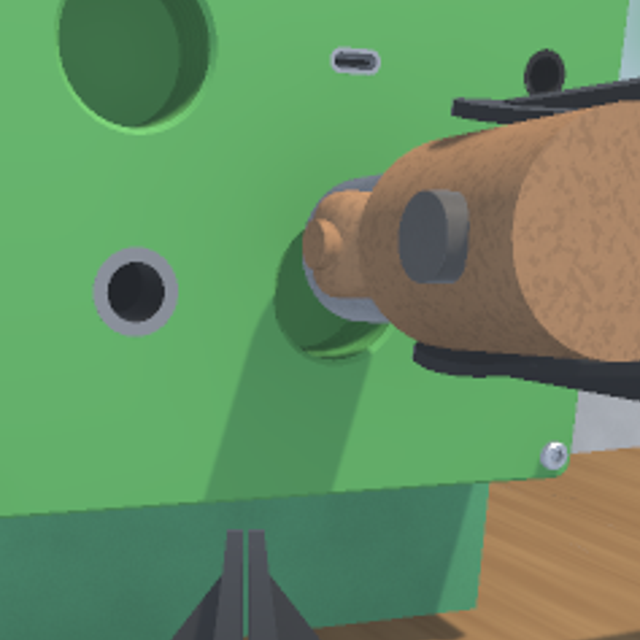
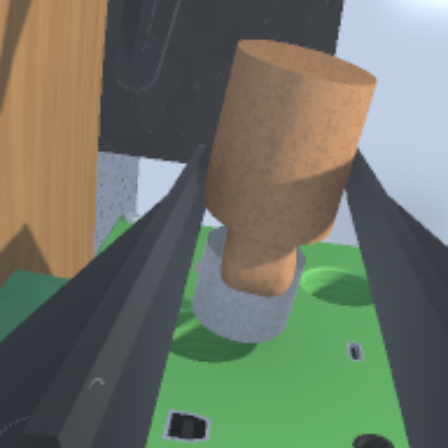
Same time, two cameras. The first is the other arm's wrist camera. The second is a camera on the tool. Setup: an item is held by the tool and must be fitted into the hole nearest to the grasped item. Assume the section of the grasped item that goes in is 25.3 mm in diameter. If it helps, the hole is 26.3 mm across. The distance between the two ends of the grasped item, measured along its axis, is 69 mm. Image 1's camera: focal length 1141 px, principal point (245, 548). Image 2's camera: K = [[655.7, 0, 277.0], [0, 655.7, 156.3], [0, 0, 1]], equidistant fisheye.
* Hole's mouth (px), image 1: (341, 291)
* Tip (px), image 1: (360, 251)
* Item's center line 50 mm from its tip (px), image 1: (536, 240)
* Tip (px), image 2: (238, 315)
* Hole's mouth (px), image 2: (205, 332)
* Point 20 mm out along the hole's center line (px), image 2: (213, 266)
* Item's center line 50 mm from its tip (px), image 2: (286, 138)
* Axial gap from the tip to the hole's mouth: 6.8 mm
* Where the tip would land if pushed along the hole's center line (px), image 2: (235, 337)
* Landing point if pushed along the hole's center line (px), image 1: (343, 248)
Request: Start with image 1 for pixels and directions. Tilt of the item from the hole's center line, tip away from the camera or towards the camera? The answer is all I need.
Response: Towards
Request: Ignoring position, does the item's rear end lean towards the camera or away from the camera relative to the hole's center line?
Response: Away
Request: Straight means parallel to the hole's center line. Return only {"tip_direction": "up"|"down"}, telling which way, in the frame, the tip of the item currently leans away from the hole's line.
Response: {"tip_direction": "down"}
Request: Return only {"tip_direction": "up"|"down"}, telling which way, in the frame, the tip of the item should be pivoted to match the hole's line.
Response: {"tip_direction": "up"}
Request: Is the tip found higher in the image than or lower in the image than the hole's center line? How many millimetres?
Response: Higher, 7.9 mm
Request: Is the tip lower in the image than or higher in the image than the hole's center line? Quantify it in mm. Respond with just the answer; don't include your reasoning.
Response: Higher, 7.9 mm
